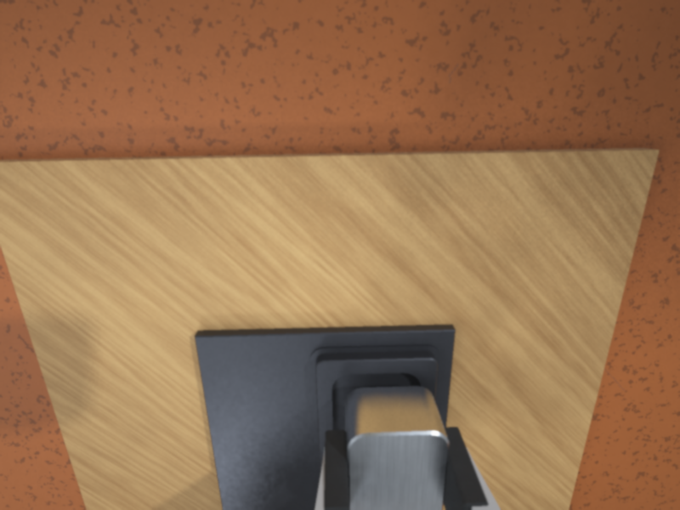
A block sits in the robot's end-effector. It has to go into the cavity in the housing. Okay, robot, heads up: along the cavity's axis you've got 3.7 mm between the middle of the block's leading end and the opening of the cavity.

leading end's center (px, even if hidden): (388, 430)
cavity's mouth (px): (375, 419)
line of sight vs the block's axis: 44°
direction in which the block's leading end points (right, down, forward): [-0.02, -0.35, 0.94]
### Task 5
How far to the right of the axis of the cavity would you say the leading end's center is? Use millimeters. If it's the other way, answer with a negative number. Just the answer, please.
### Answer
3.7
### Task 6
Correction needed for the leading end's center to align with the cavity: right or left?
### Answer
left
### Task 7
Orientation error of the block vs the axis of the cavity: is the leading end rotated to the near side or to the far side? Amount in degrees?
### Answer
0°
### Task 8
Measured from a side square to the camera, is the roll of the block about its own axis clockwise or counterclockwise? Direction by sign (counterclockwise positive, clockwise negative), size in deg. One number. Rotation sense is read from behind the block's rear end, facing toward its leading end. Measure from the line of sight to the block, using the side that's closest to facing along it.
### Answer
-9
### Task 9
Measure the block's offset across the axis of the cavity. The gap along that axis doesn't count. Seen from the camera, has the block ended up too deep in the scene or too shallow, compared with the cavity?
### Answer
Too deep
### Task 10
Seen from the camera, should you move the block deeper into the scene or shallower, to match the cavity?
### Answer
Shallower
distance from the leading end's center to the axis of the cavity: 4.4 mm
